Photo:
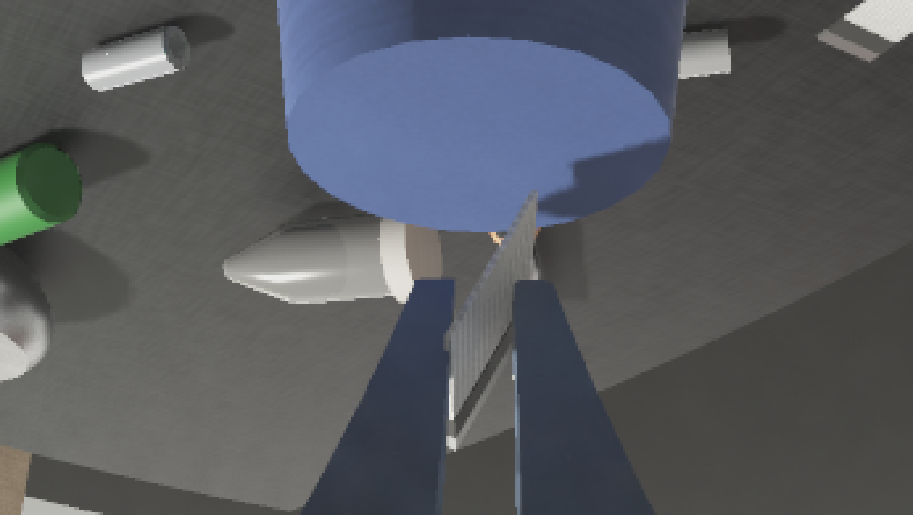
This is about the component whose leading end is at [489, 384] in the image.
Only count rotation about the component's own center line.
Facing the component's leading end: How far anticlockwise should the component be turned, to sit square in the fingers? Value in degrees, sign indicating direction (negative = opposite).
-26
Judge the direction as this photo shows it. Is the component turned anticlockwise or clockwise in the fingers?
clockwise
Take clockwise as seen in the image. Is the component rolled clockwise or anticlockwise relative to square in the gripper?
clockwise
